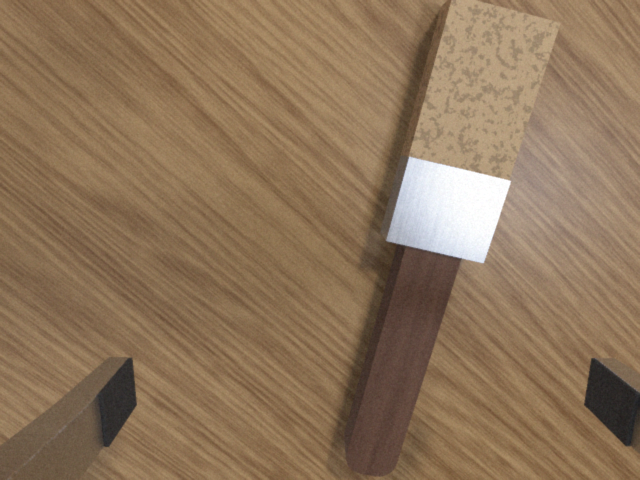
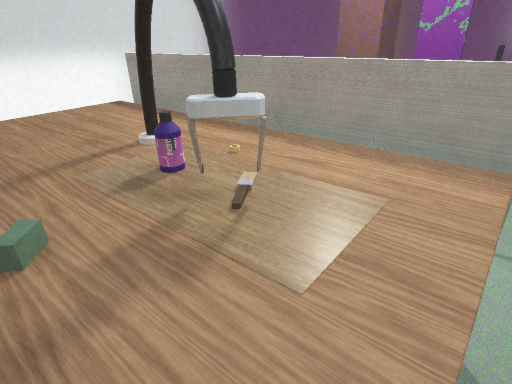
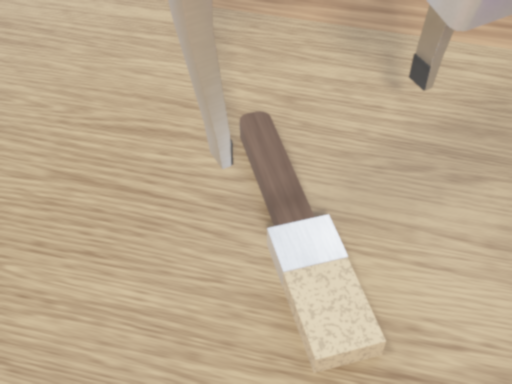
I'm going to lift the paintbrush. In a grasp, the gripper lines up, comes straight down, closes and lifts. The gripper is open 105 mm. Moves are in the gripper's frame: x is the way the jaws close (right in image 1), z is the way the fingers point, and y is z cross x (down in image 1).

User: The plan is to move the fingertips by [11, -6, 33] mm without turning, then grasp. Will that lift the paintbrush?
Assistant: No.

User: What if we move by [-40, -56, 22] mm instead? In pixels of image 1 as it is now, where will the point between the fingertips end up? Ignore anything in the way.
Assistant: [199, 133]

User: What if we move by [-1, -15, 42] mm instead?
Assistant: [346, 268]

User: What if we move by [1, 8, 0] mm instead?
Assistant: [364, 413]
